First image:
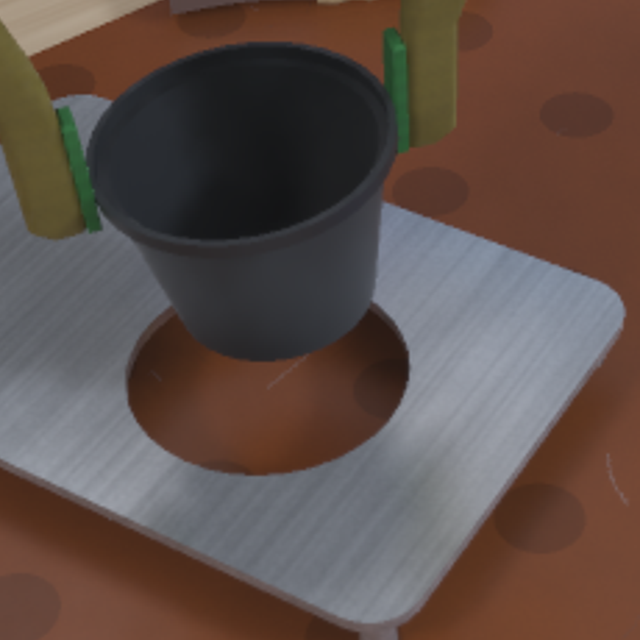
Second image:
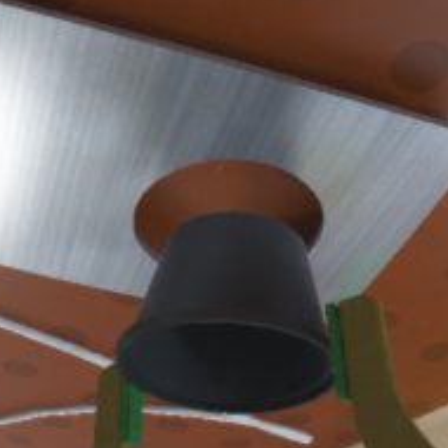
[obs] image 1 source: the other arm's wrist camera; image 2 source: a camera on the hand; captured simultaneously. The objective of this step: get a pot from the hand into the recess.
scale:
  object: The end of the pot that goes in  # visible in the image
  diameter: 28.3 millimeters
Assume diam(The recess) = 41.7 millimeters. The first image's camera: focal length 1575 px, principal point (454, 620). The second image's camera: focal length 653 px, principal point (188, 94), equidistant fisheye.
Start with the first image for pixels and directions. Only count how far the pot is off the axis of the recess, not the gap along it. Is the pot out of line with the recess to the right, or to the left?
right

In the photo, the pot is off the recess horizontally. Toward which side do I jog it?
The left side

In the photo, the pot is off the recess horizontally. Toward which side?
The right side

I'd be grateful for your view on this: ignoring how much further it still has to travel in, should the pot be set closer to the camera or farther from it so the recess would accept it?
closer

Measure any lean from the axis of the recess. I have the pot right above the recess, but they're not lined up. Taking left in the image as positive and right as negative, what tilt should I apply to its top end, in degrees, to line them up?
-5°

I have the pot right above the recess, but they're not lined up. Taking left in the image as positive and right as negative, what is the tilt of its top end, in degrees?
5°

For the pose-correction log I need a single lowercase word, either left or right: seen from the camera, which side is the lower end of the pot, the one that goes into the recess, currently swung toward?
right
